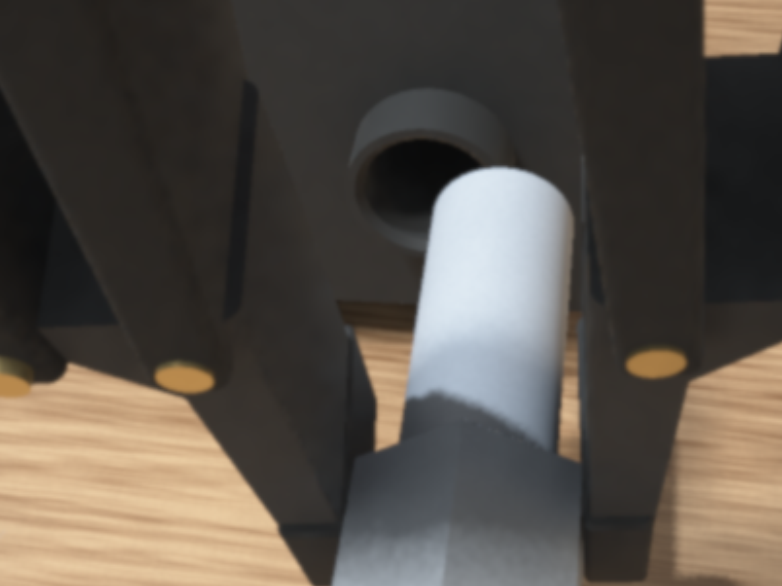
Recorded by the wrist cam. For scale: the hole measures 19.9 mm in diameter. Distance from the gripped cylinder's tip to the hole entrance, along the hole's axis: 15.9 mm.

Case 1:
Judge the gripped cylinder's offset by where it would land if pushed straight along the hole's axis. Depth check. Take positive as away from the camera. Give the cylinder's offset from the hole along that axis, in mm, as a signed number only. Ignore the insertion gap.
-11.1

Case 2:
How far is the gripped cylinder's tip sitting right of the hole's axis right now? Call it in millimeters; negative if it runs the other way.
11.4

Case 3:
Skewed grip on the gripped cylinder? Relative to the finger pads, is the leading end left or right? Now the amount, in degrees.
4 deg right

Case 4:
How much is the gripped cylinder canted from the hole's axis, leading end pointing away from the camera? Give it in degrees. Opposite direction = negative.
-1

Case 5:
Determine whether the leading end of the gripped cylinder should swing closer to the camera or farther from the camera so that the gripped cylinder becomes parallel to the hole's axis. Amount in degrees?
1 deg farther
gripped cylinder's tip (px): (503, 222)
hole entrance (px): (427, 196)
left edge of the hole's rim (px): (363, 186)
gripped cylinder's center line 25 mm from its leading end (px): (488, 357)
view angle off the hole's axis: 41 deg
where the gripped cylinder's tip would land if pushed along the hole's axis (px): (512, 150)
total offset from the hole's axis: 16.0 mm
